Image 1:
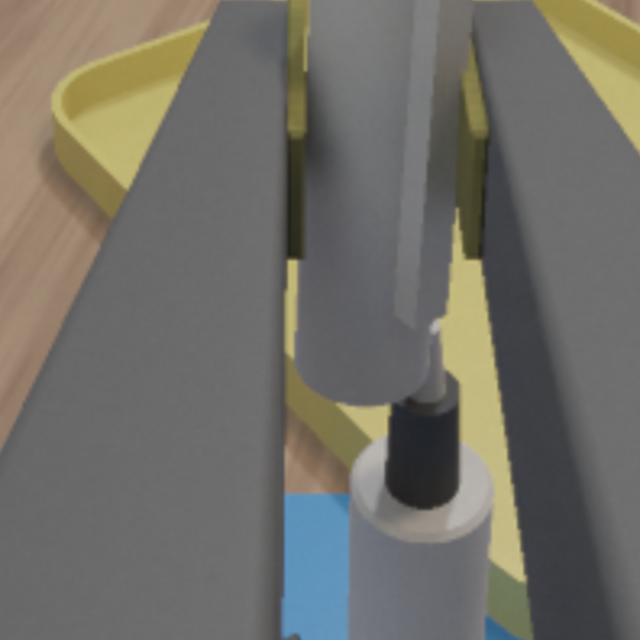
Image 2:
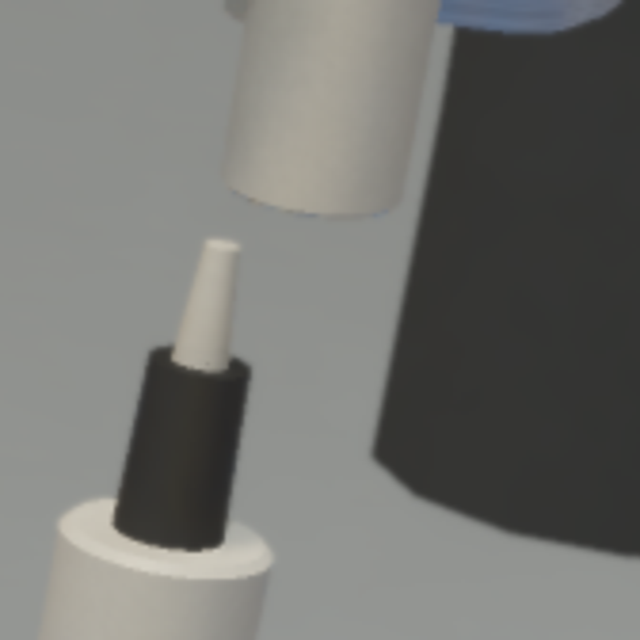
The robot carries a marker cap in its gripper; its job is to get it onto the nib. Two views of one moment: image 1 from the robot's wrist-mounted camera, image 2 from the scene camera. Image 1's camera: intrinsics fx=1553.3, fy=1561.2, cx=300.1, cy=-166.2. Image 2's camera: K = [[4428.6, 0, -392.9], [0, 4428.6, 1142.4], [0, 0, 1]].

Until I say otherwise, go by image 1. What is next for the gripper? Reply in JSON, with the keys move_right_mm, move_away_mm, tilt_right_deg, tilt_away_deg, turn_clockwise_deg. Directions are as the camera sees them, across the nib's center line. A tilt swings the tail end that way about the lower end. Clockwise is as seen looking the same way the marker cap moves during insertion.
{"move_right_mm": 5.6, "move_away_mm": 7.4, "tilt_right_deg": -2, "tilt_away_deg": -4, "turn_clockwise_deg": 0}
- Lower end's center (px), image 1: [361, 362]
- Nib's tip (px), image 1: [428, 325]
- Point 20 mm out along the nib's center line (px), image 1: [436, 132]
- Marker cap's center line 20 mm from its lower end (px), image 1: [374, 152]
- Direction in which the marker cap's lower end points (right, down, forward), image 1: [-0.04, 0.94, 0.35]
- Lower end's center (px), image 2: [310, 189]
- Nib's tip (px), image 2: [222, 245]
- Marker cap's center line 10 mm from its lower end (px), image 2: [339, 27]
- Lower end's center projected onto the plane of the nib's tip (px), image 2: [303, 225]
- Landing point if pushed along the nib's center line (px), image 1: [360, 383]
